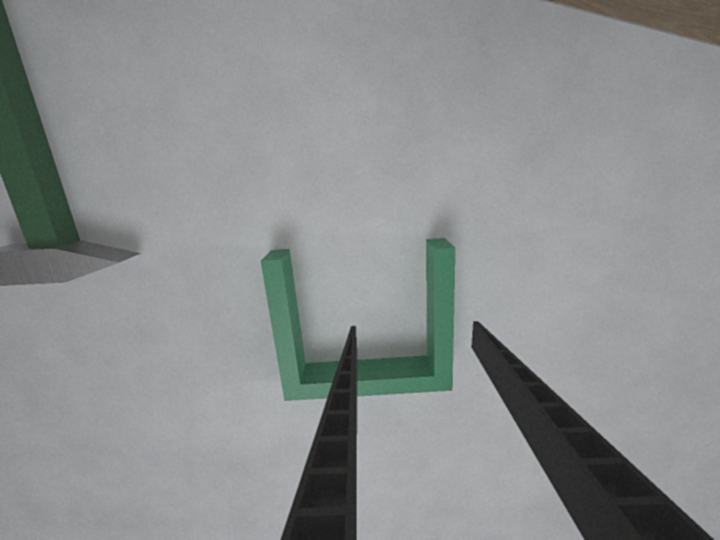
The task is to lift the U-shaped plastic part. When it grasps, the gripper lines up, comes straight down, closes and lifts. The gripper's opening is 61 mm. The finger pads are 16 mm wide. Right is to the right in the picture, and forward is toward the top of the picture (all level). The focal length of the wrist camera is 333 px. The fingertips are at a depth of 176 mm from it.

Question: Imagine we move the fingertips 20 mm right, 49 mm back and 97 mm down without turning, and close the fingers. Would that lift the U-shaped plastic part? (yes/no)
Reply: yes
